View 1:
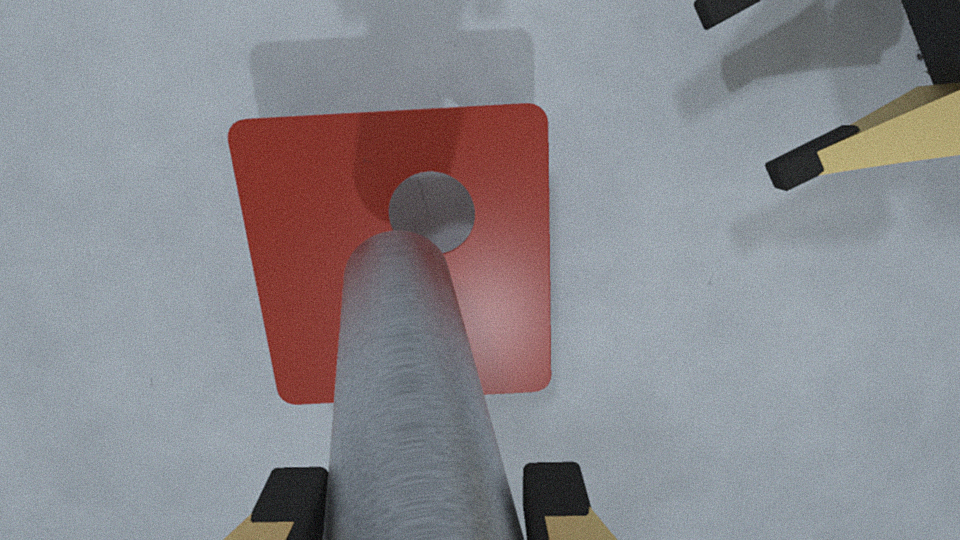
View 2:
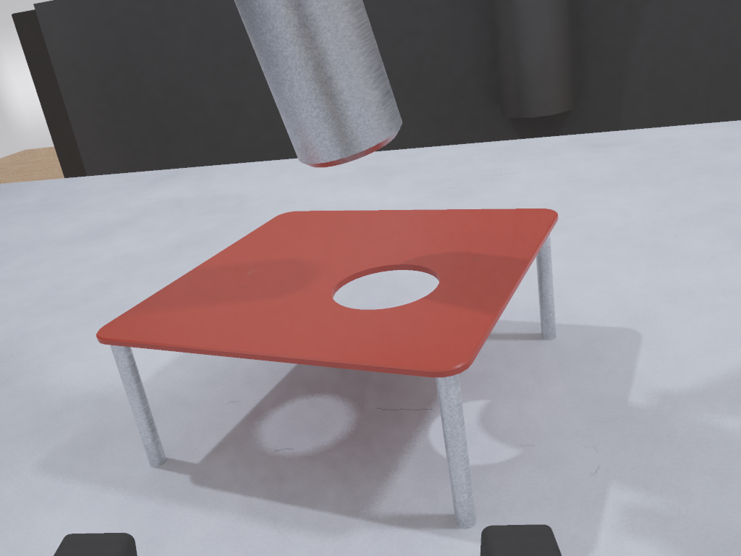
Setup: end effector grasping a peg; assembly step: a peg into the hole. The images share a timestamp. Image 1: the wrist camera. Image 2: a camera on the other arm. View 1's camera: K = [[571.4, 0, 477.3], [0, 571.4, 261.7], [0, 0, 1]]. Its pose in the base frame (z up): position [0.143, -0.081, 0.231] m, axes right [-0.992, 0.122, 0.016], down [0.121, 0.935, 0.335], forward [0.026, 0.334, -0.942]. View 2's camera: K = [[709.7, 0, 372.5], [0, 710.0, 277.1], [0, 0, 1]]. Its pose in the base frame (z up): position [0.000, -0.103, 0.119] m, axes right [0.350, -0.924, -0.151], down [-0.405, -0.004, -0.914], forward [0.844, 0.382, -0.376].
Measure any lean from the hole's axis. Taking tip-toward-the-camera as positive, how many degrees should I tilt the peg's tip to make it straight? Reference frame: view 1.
-4 degrees
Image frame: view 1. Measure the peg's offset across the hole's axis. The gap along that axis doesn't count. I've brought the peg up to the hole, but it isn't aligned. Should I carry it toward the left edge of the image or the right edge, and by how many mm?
The right edge, 5.1 mm
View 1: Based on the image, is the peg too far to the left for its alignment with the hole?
Yes
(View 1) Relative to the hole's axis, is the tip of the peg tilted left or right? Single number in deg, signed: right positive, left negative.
-11
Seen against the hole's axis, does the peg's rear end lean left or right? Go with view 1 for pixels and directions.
right
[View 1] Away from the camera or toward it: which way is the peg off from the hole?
away
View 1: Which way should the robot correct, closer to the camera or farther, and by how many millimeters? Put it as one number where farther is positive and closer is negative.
-9.8 mm
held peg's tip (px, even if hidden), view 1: (396, 275)
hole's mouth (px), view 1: (431, 214)
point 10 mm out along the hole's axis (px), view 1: (429, 222)
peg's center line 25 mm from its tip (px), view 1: (401, 322)
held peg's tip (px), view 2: (352, 146)
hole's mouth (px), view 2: (385, 285)
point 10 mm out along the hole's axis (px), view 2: (379, 251)
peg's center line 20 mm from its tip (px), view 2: (325, 73)
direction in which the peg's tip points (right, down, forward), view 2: [0.32, 0.84, 0.43]
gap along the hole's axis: 36.3 mm
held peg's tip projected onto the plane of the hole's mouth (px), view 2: (373, 272)
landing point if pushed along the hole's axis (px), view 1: (409, 237)
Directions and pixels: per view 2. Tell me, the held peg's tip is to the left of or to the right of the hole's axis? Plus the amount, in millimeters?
2.7 mm left
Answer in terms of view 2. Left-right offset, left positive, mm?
2.7 mm
